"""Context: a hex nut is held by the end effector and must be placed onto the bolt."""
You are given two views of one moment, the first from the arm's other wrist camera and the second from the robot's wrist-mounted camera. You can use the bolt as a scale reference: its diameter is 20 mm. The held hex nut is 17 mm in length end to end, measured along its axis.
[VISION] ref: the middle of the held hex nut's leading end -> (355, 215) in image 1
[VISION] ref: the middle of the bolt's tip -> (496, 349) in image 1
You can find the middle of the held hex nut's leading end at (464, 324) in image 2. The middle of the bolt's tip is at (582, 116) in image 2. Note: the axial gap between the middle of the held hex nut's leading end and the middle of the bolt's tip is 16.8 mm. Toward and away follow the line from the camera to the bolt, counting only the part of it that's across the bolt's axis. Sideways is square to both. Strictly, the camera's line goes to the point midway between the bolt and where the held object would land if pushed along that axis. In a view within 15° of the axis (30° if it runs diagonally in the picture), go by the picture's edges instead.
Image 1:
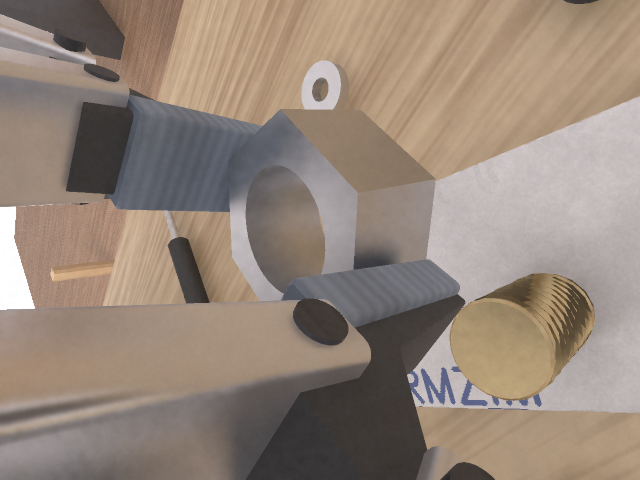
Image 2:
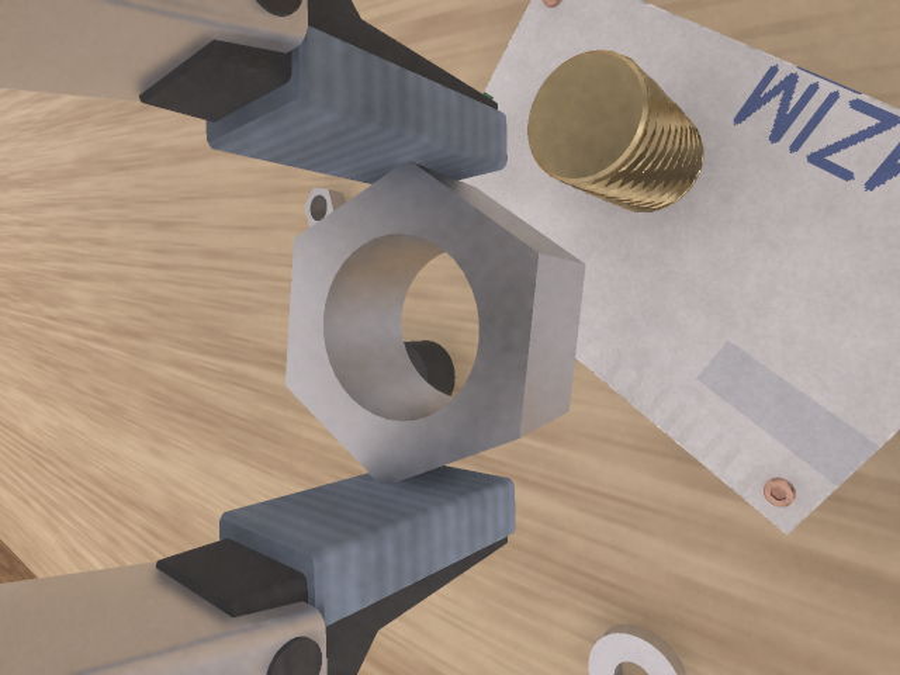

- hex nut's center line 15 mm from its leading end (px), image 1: (290, 230)
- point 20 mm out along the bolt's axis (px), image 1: (445, 387)
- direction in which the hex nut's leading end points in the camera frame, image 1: [0.75, -0.20, 0.63]
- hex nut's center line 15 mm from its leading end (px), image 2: (404, 327)
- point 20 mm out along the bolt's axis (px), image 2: (513, 71)
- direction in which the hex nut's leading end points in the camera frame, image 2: [0.48, -0.05, 0.87]
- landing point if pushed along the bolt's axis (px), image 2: (524, 322)
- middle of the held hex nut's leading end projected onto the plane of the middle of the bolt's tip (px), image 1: (405, 211)
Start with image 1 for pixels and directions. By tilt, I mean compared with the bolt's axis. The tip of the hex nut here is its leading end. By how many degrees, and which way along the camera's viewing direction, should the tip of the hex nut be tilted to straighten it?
7° away from the camera
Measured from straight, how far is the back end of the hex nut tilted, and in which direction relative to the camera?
7°, away from the camera
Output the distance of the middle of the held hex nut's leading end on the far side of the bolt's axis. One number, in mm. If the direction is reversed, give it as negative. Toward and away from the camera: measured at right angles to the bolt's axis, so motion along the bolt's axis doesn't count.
7.8
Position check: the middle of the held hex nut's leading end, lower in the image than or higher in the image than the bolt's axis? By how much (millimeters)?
higher, 31.2 mm
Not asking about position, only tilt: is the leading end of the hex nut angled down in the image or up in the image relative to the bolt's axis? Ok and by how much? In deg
up, 4 deg
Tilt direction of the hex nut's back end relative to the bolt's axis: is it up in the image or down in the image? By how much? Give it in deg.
down, 4 deg
